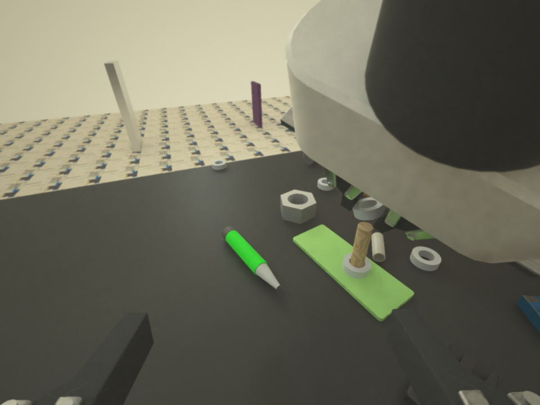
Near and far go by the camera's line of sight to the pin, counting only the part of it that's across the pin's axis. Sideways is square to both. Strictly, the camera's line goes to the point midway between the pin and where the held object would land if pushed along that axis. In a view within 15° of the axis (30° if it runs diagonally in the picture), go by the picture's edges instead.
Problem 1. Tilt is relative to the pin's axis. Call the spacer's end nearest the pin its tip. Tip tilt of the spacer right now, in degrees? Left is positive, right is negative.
-21.5°
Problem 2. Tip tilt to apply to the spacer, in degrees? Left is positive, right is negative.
+21.5°
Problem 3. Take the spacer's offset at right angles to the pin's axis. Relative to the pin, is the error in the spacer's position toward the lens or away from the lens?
Away from the lens
